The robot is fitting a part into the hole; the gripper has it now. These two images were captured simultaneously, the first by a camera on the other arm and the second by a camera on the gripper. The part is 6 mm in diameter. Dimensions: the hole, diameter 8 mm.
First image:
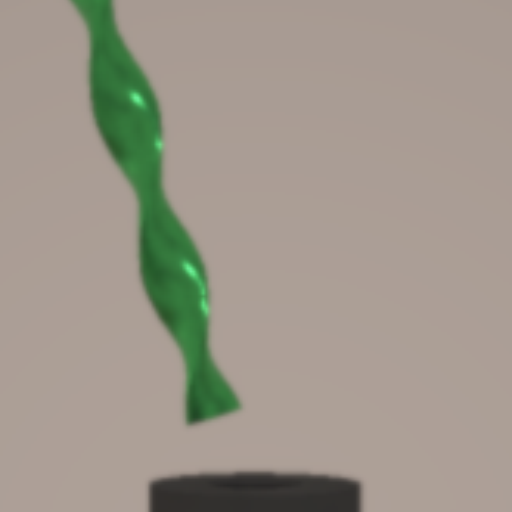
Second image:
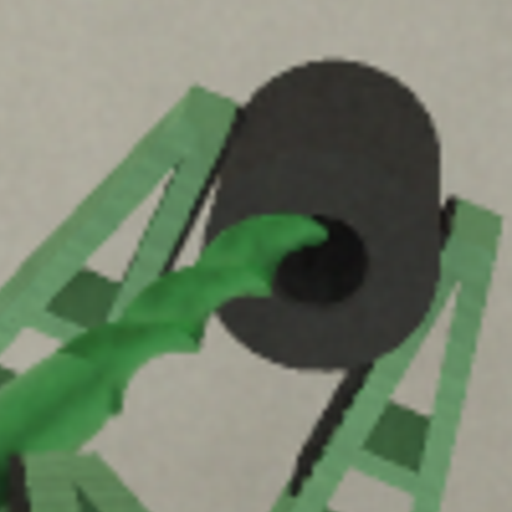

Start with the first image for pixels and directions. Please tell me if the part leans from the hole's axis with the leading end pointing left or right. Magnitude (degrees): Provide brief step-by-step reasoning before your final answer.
Leading end at (214, 416)
30 mm back along its center line: (121, 94)
If it were straight, that would be at (212, 83)
The difference has a component of 90.9 px left
At about 11.11 px/mm, that's 90.9 / 11.11 = 8.2 mm
Its rear end leans asin(8.2 / 30) = 16° that way, so its leading end points right
=> 16 degrees right
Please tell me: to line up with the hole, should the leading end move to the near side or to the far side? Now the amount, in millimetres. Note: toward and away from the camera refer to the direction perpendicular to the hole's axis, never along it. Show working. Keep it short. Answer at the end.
The first image: leading end at (214, 416), hole at (254, 483)
The second image: leading end at (291, 229), hole at (319, 263)
Let g be the gap along the axis, d the offset away from the first image's camera, and s the offset to the right in the first image
s ≈ -3.7 mm
In the first image it looks 6.2 mm out along the axis: 0.99 g + 0.11 d = 6.2
In the second image it looks -2.4 mm out along the axis: 0.35 g - 0.9 d + 0.27 s = -2.4
Solving: g = 5.8 mm, d = 3.8 mm
=> 3.8 mm to the near side
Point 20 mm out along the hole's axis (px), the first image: (254, 261)
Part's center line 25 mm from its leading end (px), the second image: (179, 314)
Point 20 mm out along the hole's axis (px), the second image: (306, 355)
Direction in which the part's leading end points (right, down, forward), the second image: [0.46, -0.28, 0.84]
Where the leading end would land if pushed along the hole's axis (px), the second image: (295, 206)
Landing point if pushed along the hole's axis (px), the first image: (214, 478)
